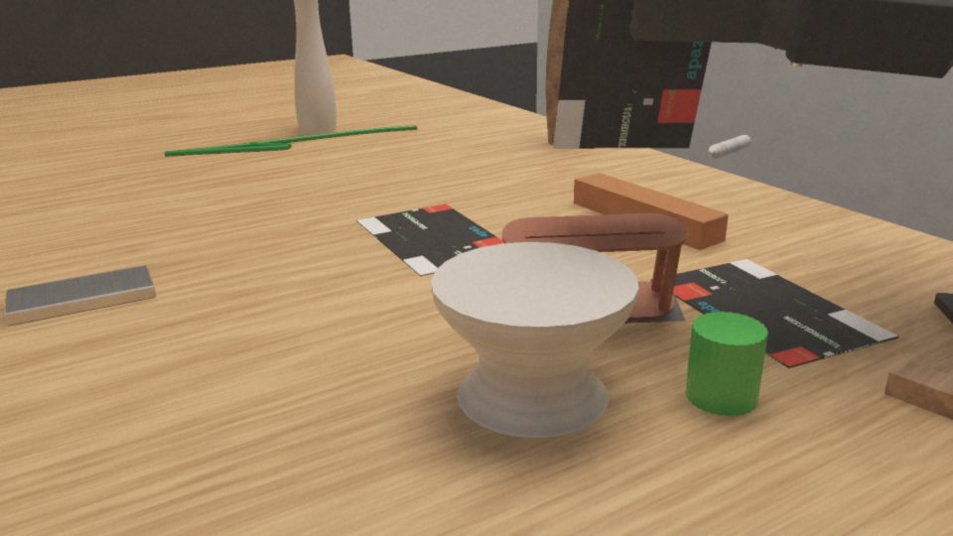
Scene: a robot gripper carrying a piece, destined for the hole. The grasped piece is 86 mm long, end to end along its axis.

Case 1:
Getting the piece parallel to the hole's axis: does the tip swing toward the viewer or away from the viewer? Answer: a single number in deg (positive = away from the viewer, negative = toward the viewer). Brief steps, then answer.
If it were straight, the piece would be seen about 62° from end-on
It's seen about 63° from end-on
Its rear end leans 63 - 62 = 1° away from the viewer, so its tip points toward the viewer
Answer: +1
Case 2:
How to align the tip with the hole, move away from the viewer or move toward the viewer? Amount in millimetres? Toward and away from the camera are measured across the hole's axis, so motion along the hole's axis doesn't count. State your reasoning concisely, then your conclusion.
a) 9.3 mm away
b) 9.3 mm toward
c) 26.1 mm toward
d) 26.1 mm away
Tip at [621, 148], hole at [595, 235]
Gap along the axis ≈ 24.4 mm
Pushed straight in, it lands at [615, 201]
Its miss has a component of 35.5 px away from the viewer
Scale that way ≈ 1.36 px/mm
Offset = 35.5 / 1.36 = 26.1 mm
Answer: c
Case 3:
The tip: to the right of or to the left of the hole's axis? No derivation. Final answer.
Right
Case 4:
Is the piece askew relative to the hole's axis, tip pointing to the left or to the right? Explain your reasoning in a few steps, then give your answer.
Tip at [621, 148]
30 mm back along its center line: [632, 75]
If it were straight, that would be at [630, 76]
The difference has a component of 2.9 px to the right
At about 2.74 px/mm, that's 2.9 / 2.74 = 1.1 mm
Its rear end leans asin(1.1 / 30) = 2° that way, so its tip points to the left
Answer: Left
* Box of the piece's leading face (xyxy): [556, 147, 685, 148]
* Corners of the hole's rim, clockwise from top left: [527, 236], [661, 231], [662, 233], [527, 238]
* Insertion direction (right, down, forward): [0.00, 0.80, 0.60]
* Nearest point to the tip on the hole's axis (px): [600, 180]
